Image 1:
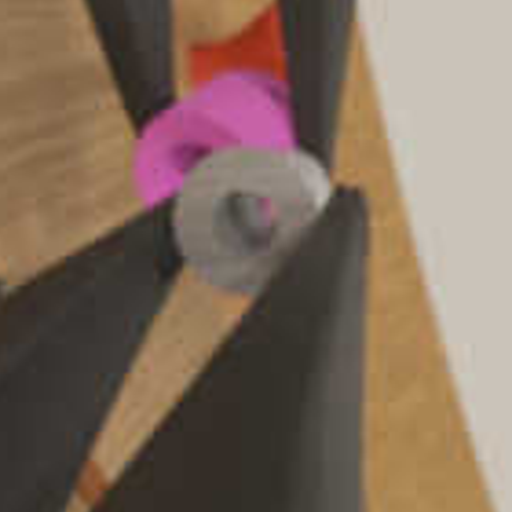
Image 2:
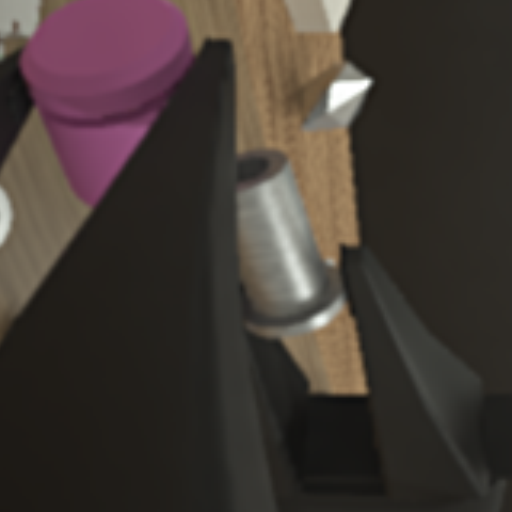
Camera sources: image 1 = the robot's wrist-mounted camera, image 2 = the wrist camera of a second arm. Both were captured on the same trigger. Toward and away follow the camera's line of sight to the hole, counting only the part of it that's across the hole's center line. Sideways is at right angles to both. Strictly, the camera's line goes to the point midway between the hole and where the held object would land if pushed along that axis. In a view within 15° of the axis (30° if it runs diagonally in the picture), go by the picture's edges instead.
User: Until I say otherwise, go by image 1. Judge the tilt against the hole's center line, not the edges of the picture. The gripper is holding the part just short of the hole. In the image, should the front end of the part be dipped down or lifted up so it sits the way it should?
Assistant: up
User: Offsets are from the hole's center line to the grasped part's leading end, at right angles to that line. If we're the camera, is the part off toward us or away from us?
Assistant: toward us
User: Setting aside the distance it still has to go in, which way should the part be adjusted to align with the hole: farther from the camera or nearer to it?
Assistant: Farther
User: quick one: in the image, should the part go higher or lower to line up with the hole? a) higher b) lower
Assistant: a
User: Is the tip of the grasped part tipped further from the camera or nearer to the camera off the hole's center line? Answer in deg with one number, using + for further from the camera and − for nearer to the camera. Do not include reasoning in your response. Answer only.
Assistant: 19
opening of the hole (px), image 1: (197, 183)
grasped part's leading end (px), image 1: (286, 194)
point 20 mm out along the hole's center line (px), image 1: (138, 240)
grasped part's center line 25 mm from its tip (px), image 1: (246, 222)
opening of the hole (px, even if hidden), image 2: (140, 157)
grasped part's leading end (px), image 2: (245, 169)
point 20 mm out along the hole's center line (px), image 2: (171, 241)
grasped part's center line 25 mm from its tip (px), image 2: (292, 297)
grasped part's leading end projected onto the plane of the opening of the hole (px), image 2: (242, 158)
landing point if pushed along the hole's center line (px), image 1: (291, 188)
